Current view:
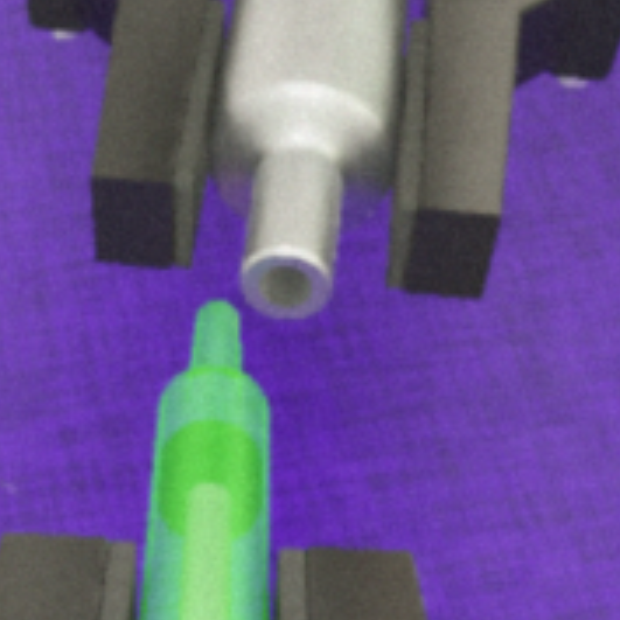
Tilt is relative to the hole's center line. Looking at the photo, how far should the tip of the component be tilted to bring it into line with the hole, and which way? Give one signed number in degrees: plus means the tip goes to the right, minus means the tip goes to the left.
4°
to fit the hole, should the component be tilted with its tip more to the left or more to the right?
right
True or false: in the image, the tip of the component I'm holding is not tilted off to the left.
False
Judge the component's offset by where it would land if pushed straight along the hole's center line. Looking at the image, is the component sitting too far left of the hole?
Yes
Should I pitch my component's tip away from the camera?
No.
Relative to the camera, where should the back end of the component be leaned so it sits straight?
Away from the camera
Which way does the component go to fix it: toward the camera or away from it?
Toward the camera, 1.6 mm.
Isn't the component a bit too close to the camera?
No
